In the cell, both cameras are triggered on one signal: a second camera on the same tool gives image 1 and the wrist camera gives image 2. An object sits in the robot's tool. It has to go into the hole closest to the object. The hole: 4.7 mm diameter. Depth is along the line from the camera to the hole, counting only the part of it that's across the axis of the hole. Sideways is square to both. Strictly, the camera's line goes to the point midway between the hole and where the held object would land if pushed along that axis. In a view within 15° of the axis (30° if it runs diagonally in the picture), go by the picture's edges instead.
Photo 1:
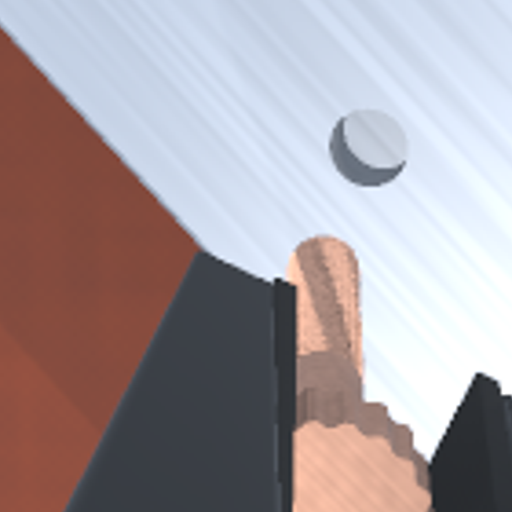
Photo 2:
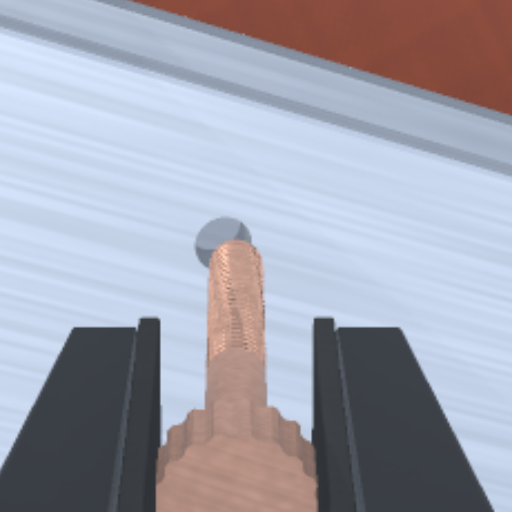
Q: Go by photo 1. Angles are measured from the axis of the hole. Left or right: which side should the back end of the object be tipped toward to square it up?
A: Left
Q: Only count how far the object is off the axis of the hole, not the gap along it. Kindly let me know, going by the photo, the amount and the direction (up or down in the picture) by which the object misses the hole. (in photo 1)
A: Down, 3.9 mm
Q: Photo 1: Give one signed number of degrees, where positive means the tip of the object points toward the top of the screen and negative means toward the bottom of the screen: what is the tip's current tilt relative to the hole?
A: 4
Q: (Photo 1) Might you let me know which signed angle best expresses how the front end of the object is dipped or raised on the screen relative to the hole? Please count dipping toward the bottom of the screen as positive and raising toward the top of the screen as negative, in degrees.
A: -4°
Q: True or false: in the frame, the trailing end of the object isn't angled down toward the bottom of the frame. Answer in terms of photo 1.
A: False
